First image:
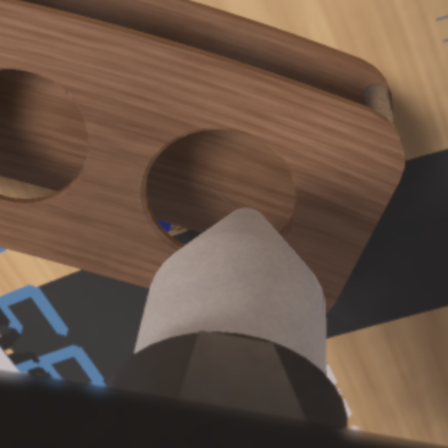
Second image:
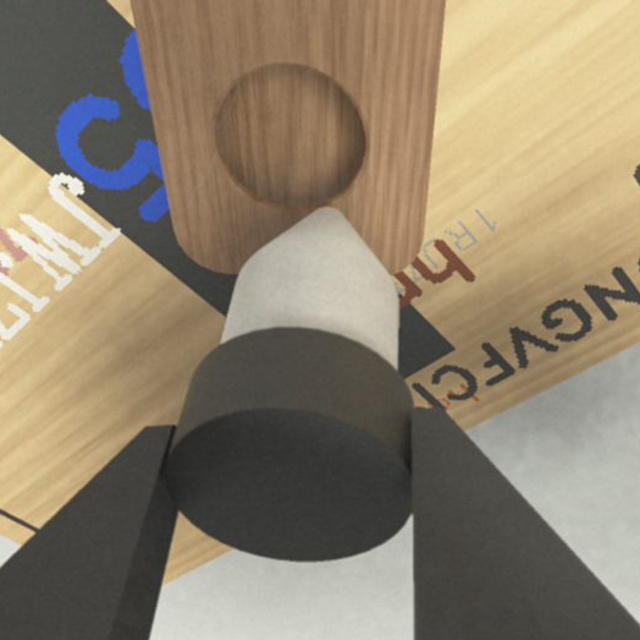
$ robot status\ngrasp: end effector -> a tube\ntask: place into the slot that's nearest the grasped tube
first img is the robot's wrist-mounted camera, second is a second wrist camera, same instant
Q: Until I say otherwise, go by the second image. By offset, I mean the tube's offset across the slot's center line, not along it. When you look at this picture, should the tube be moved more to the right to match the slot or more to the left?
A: left
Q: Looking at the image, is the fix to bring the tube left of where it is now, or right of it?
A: The fix is to bring it left.
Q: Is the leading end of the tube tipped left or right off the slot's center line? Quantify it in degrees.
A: right, 0.7 degrees
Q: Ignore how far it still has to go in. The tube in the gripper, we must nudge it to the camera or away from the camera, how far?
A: To the camera, 2.4 mm.
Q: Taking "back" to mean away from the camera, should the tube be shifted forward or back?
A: forward
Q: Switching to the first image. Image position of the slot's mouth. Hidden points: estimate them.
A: (219,198)
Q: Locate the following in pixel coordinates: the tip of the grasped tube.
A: (246,224)
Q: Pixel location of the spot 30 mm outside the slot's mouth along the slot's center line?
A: (203,287)
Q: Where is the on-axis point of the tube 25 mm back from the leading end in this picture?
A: (235,314)
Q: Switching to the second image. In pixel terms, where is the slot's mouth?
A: (290,145)
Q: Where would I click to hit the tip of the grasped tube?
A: (328,223)
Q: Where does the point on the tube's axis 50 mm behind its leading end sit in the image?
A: (299,426)
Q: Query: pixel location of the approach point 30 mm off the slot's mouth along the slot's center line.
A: (272,231)
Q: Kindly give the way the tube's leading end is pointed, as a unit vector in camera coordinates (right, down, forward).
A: [0.06, -0.75, 0.66]
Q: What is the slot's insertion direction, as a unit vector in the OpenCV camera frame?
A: [0.05, -0.75, 0.66]
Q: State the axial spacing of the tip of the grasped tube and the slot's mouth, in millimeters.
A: 20.6 mm
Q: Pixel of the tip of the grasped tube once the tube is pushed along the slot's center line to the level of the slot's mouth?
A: (334,165)
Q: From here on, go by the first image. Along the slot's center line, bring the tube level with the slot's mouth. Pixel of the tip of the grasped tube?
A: (253,168)
